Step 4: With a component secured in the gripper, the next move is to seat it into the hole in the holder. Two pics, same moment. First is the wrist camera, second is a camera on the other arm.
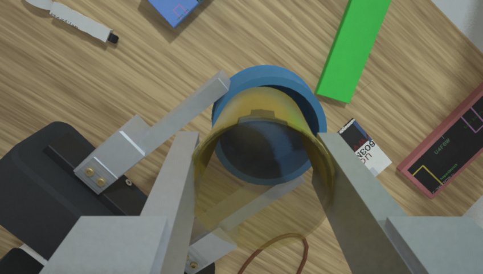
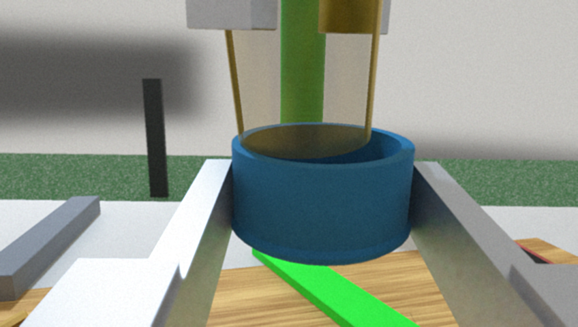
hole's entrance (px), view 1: [269, 134]
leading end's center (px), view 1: [261, 128]
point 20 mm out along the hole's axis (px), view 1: [274, 150]
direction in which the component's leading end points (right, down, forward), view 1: [0.07, -0.37, 0.93]
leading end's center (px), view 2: [304, 134]
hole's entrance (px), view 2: [321, 140]
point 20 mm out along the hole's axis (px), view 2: [324, 76]
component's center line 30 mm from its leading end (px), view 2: [302, 34]
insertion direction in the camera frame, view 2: [-0.01, 0.95, 0.31]
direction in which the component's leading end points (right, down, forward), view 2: [0.04, 0.92, 0.38]
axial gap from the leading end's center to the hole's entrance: 2 mm
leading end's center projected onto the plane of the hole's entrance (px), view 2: [304, 140]
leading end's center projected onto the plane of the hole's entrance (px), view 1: [260, 127]
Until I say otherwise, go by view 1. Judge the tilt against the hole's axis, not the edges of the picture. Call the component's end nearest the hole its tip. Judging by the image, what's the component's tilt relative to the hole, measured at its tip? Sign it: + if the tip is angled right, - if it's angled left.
5°
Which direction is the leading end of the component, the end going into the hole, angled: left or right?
right
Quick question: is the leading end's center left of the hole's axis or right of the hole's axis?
left
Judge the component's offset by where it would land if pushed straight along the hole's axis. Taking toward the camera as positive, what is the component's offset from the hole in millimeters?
5 mm
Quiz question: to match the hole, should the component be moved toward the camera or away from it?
Away from it
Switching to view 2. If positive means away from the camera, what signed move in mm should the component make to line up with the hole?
+1 mm
